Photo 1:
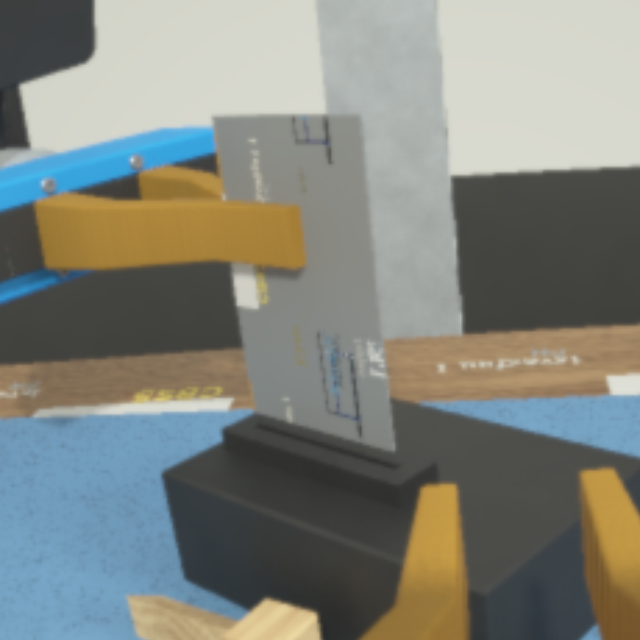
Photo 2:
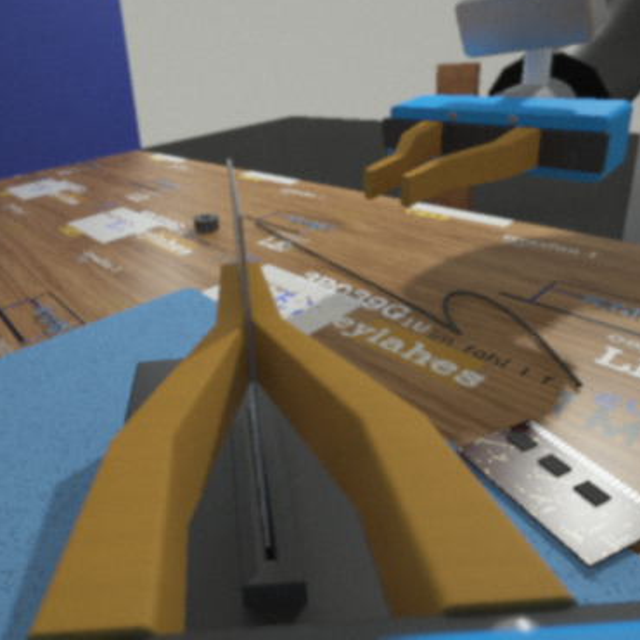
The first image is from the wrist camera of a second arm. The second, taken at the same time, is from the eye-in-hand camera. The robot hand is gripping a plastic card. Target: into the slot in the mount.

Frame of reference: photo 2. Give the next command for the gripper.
It's lined up and straight, so slide it straight in.
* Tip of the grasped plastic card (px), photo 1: x=319, y=430
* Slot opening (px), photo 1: x=321, y=443
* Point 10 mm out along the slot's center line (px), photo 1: x=317, y=409
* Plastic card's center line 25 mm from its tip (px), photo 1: x=308, y=344
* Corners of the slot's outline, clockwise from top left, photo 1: x=251, y=424, x=257, y=421, x=401, y=464, x=395, y=468
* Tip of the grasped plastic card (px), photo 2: x=257, y=462
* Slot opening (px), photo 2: x=259, y=470
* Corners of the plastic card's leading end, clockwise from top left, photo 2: x=249, y=405, x=252, y=405, x=269, y=541, x=265, y=542
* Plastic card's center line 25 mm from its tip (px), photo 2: x=251, y=392
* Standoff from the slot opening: 3.5 mm
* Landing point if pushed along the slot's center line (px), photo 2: x=258, y=471
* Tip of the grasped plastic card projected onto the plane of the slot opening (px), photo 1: x=321, y=442
